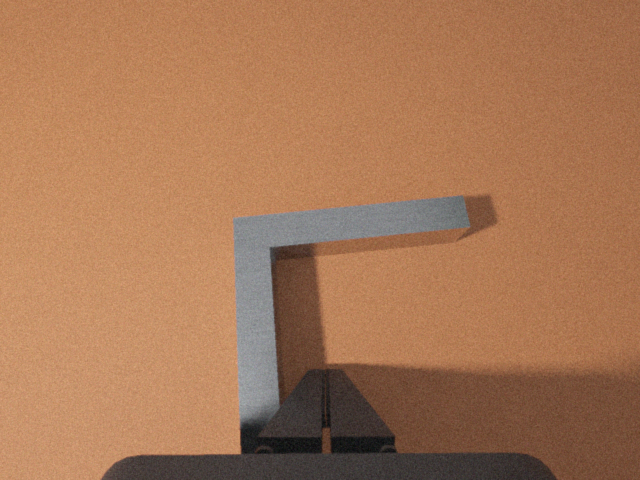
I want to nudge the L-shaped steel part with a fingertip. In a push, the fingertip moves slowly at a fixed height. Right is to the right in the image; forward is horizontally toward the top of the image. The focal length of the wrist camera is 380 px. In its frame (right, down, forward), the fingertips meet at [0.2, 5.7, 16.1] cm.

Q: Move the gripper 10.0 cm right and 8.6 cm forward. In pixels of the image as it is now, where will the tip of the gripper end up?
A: [527, 189]

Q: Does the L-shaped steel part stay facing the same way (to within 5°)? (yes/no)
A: yes
